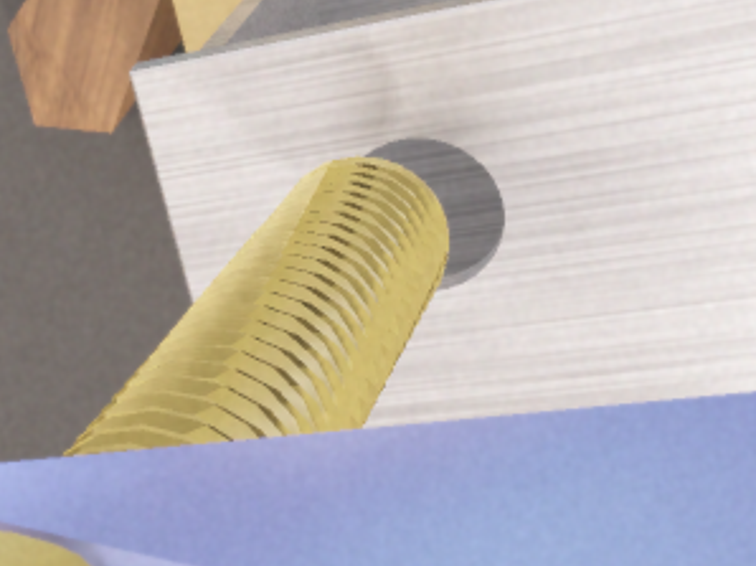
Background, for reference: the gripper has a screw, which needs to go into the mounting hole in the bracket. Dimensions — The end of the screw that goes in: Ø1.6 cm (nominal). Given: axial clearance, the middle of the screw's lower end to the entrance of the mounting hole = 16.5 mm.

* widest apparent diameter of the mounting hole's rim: 169 px
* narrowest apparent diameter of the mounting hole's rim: 152 px
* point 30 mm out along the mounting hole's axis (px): (367, 345)
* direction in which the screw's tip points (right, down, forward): [0.38, -0.34, 0.86]
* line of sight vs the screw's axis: 21°
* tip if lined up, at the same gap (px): (392, 282)
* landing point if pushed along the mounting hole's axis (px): (394, 173)
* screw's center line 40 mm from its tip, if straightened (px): (270, 443)
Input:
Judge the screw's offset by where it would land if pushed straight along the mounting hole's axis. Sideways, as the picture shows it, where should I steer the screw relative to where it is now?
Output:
Further right
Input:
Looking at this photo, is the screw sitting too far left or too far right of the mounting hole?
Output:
It's sitting too far left.
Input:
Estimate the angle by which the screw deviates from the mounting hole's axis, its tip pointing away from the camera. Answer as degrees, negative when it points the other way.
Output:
4
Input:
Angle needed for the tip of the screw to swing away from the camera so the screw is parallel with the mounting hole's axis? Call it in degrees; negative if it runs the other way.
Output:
-4
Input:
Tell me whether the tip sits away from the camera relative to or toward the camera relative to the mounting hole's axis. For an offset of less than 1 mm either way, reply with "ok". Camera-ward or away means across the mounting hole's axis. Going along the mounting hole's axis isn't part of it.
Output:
toward
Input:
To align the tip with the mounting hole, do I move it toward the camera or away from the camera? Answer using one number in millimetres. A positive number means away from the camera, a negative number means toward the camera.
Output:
3
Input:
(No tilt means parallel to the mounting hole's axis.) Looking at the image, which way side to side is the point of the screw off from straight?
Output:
Right
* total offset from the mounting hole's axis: 5 mm
